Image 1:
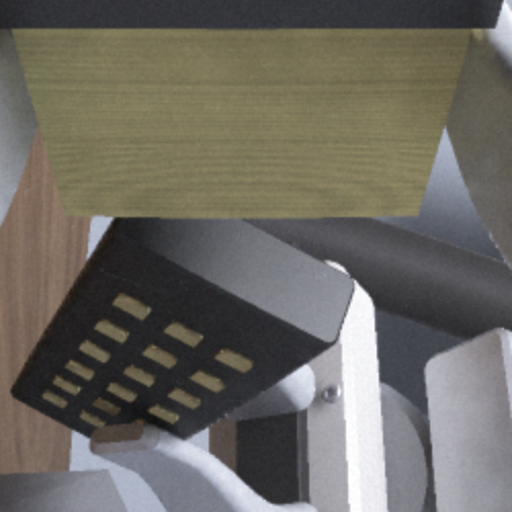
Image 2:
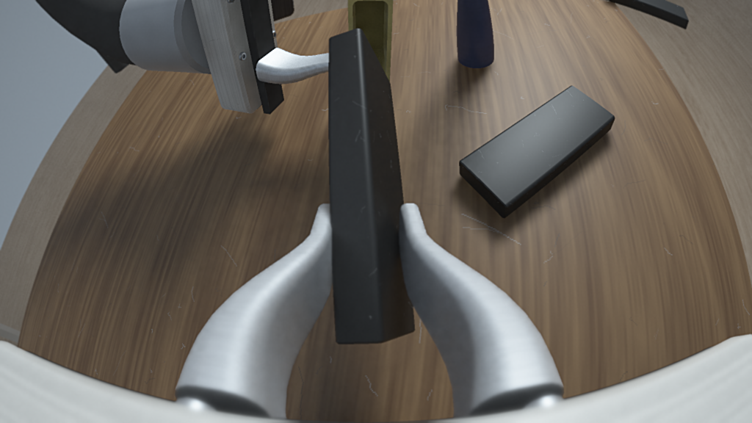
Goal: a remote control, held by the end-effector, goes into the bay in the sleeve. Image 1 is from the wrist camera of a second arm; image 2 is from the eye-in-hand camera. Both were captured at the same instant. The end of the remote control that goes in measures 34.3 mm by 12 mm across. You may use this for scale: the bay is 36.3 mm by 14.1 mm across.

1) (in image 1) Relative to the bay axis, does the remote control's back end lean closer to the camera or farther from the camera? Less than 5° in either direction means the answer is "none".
none
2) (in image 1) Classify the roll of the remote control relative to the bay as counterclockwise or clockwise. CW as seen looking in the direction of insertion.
counterclockwise
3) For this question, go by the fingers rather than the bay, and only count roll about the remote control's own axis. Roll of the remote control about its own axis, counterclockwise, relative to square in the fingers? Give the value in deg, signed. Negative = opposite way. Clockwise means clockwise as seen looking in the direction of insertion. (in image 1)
20
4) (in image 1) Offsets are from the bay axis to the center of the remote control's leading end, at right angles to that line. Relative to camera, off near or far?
Near
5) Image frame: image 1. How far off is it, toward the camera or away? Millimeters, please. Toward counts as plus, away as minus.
+3.0 mm
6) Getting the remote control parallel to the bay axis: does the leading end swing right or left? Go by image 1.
left
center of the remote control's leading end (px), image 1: [239, 257]
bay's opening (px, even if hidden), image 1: [241, 152]
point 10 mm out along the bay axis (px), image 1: [241, 196]
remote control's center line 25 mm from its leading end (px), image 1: [182, 315]
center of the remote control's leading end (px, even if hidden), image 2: [362, 62]
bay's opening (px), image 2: [370, 40]
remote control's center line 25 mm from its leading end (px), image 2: [366, 117]
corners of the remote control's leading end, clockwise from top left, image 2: [329, 37], [359, 27], [389, 84], [364, 91]
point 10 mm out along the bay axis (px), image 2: [370, 50]
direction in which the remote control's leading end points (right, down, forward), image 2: [-0.07, -0.95, 0.30]
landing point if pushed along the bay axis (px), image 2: [362, 41]
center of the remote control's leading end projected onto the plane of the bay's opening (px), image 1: [239, 174]
